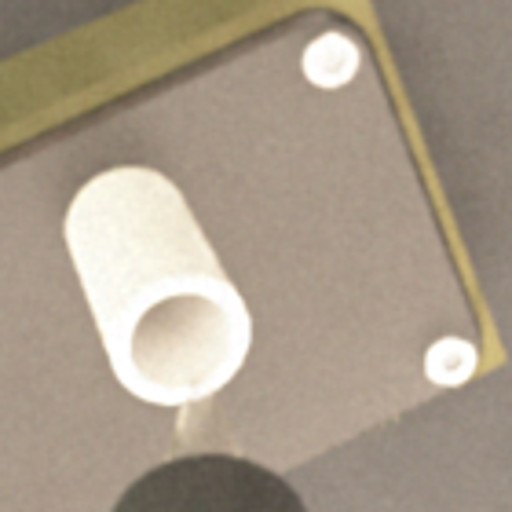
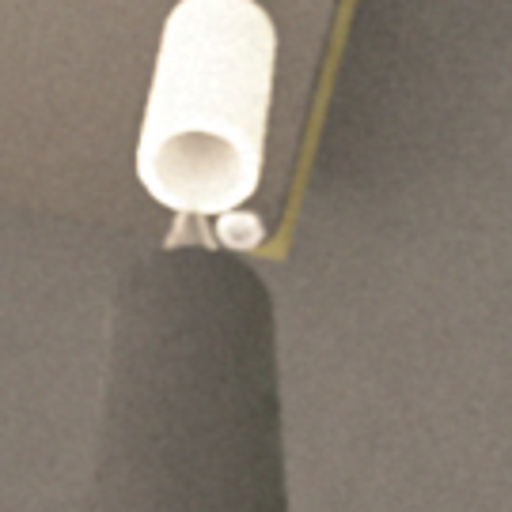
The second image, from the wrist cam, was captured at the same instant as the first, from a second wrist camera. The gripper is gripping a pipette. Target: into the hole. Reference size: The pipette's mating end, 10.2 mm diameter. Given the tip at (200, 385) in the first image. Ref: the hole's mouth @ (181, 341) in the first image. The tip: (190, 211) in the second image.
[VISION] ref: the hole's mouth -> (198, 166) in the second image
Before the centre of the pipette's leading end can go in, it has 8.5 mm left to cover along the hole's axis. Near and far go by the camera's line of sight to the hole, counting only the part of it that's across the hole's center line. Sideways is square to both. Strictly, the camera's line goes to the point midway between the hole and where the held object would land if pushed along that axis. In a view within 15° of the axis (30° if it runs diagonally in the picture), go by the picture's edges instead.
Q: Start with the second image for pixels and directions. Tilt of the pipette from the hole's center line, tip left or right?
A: Left

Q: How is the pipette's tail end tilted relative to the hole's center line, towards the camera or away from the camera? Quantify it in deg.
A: Towards, 11 degrees

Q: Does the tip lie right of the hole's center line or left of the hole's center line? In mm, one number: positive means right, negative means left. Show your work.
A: Tip at (190, 211), hole at (198, 166)
Gap along the axis ≈ 8.5 mm
Pushed straight in, it lands at (198, 166)
Its miss has a component of 0.1 px right
Scale that way ≈ 8.78 px/mm
Offset = 0.1 / 8.78 = 0.0 mm
=> 0.0
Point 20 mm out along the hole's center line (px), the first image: (233, 452)
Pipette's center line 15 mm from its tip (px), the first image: (205, 480)
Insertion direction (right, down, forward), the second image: [0.10, -0.65, 0.75]
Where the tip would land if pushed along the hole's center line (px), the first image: (180, 341)
